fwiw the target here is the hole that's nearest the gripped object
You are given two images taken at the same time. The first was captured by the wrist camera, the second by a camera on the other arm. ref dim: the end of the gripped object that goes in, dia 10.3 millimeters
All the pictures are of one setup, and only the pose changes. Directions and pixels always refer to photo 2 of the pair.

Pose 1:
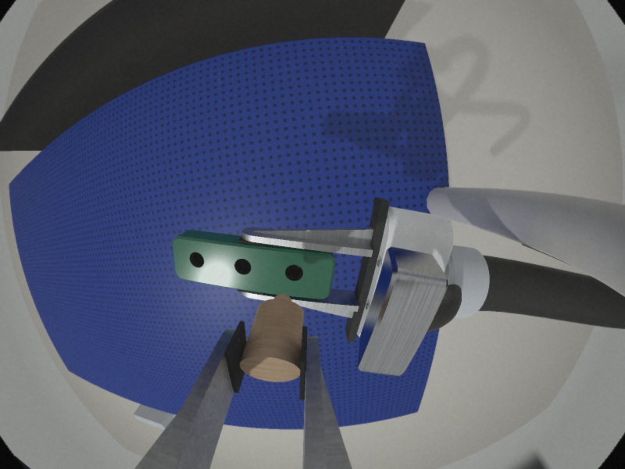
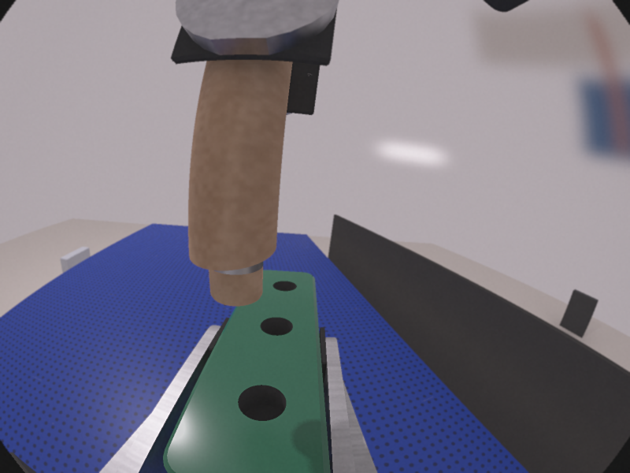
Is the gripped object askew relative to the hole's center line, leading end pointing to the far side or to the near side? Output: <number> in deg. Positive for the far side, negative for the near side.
1
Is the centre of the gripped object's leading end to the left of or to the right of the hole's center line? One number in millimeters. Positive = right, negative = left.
-3
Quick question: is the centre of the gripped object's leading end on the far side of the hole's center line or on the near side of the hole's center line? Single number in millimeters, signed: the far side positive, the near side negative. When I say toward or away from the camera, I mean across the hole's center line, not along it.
5
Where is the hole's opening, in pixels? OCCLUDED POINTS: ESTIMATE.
(262, 401)

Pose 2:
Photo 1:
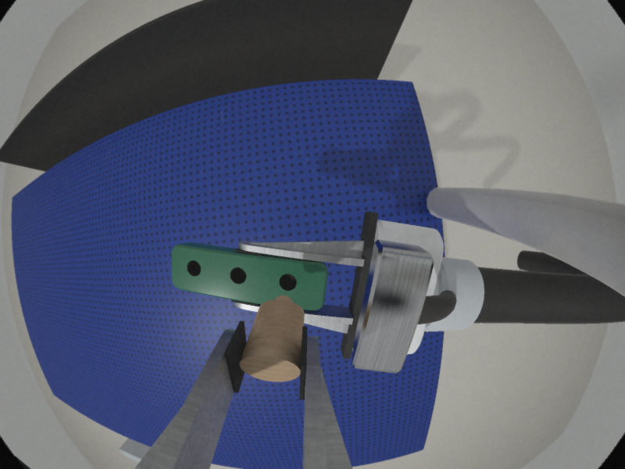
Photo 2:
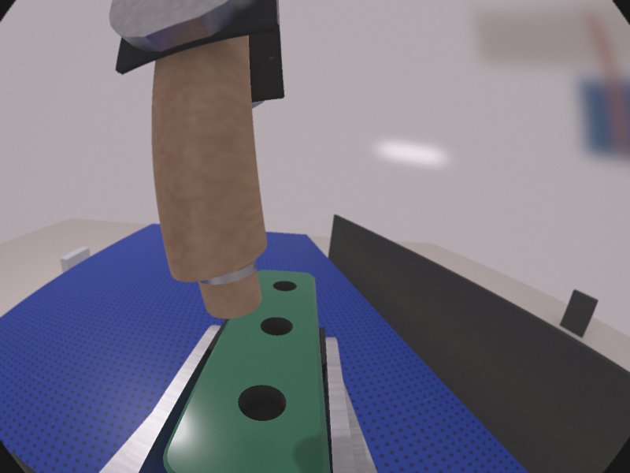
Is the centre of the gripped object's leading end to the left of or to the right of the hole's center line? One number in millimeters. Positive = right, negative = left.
-4
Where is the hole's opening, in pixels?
(262, 401)

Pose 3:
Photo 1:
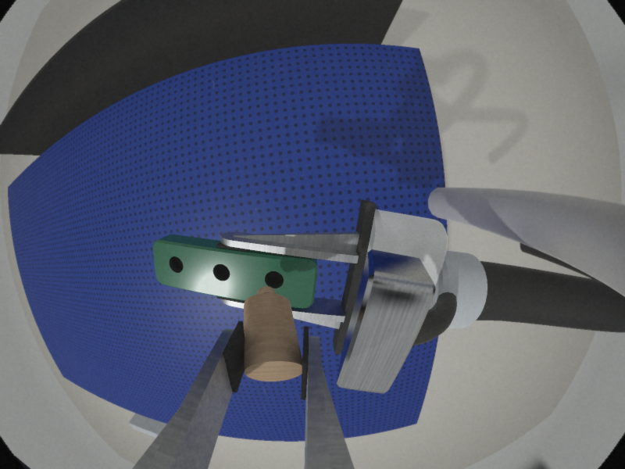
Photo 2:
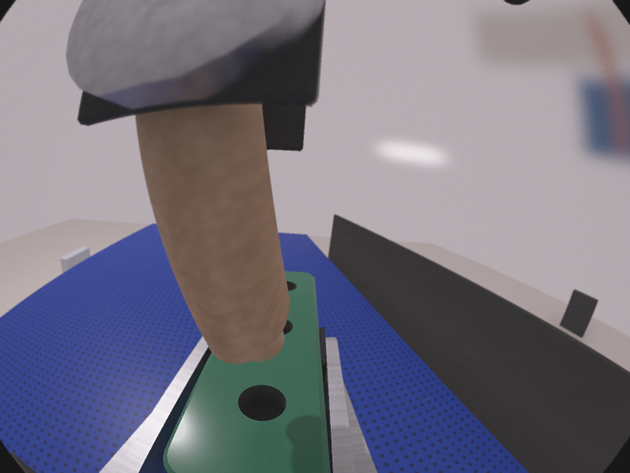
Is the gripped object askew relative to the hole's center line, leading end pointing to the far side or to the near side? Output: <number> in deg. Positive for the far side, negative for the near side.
11
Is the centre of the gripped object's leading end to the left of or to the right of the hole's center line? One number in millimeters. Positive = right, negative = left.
1
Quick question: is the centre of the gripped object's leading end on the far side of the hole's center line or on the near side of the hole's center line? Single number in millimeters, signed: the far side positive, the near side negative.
1
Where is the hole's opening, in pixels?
(262, 401)

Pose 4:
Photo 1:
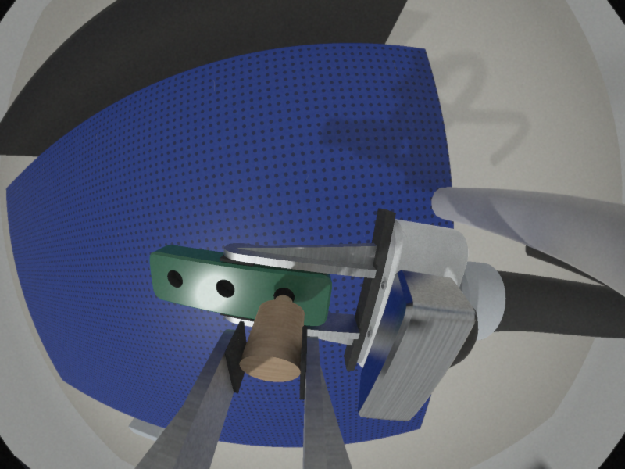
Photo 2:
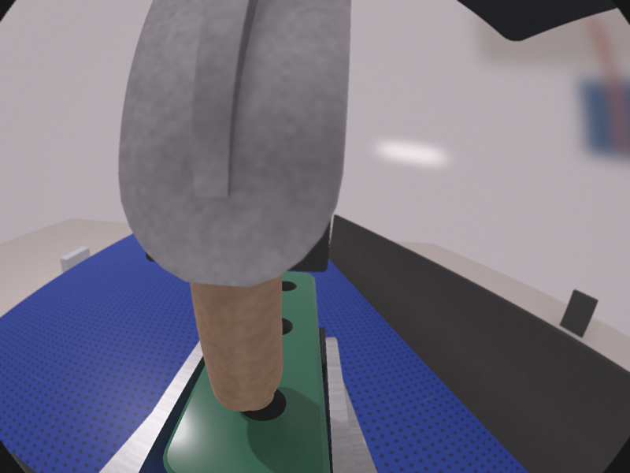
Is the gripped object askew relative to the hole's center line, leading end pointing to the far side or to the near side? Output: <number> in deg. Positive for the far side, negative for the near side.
0
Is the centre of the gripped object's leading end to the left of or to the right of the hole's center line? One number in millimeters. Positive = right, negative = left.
-2
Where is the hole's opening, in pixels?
(262, 401)
